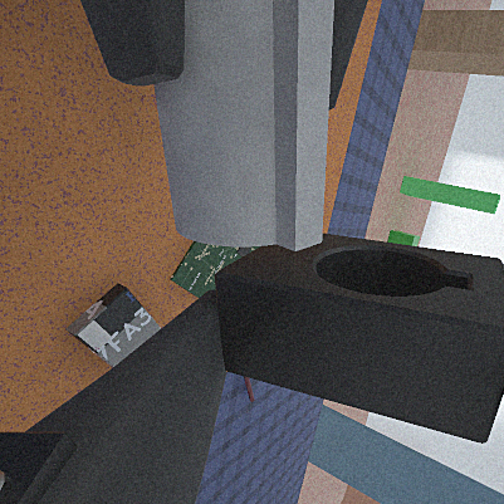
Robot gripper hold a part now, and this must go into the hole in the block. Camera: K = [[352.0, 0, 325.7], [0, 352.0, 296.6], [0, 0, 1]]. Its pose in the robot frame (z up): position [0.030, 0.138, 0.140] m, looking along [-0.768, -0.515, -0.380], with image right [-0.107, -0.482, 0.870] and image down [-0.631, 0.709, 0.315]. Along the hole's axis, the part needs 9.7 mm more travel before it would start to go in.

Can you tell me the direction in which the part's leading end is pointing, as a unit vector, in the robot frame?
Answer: [-0.91, 0.40, 0.05]
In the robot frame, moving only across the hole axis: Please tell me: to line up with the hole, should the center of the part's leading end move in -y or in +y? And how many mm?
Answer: -y, 15.6 mm
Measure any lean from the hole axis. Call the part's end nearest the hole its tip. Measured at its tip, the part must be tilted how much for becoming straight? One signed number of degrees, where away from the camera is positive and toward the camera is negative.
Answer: -2°
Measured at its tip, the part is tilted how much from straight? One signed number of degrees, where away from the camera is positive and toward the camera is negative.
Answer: +2°
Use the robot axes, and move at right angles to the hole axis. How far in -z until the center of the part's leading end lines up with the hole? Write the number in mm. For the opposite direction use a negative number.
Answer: -30.1
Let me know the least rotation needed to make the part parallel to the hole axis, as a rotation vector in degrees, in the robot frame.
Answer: [1, 2, -2]
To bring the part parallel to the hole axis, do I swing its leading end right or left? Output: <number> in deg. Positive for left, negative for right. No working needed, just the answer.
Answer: -1
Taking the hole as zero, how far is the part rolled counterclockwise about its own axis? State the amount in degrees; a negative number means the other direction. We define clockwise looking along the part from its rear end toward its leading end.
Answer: -21
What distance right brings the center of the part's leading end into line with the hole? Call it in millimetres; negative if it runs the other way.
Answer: 34.3
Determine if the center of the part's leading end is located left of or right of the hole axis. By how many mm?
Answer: left, 34.3 mm
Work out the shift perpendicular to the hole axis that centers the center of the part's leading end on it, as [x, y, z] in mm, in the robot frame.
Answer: [-4.9, -15.6, 30.1]
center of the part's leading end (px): [245, 223]
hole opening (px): [380, 266]
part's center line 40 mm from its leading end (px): [234, 21]
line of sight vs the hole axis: 69°
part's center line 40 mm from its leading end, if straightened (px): [234, 22]
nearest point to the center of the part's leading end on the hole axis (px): [384, 230]
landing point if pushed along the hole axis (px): [247, 260]
